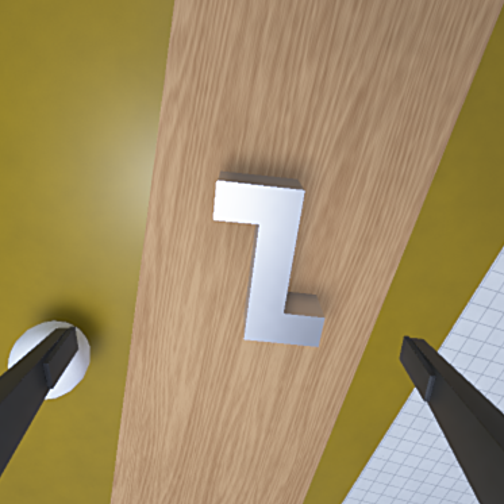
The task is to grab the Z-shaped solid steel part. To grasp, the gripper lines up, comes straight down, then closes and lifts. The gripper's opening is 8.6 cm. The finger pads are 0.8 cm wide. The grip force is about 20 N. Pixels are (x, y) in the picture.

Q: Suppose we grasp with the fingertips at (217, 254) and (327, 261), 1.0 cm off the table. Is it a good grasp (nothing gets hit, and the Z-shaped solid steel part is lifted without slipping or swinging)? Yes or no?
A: Yes
